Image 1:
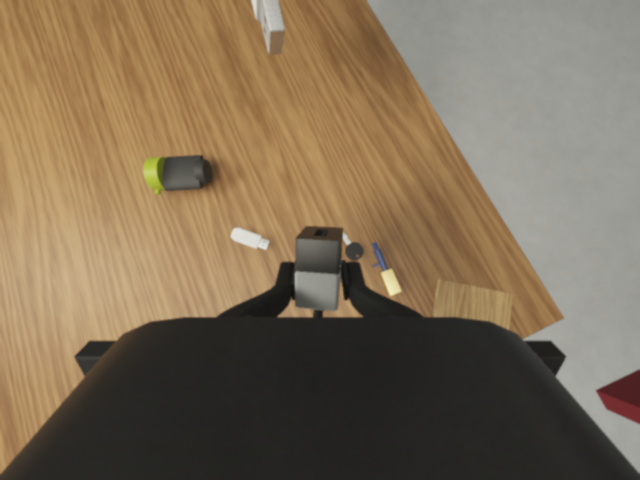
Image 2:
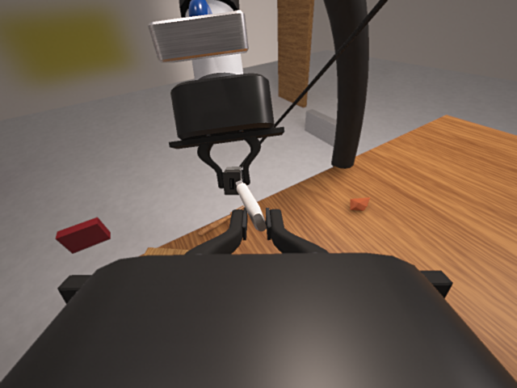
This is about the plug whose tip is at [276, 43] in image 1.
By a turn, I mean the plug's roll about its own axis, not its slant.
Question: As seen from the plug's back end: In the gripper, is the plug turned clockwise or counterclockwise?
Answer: Counterclockwise

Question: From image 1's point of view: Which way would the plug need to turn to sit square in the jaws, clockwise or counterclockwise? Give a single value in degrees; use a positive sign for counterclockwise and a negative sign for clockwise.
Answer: 20
